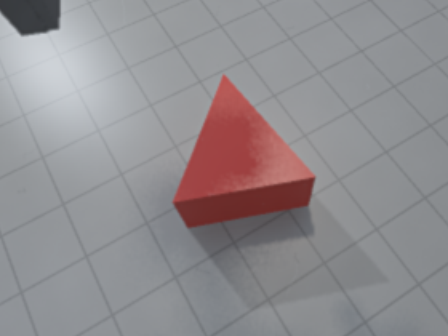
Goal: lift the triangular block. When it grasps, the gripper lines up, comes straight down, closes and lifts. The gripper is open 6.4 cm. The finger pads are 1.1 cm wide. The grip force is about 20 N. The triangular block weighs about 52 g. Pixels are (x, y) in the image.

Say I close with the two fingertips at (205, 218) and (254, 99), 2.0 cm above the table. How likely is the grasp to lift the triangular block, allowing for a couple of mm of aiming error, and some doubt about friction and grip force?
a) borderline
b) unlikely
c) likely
a
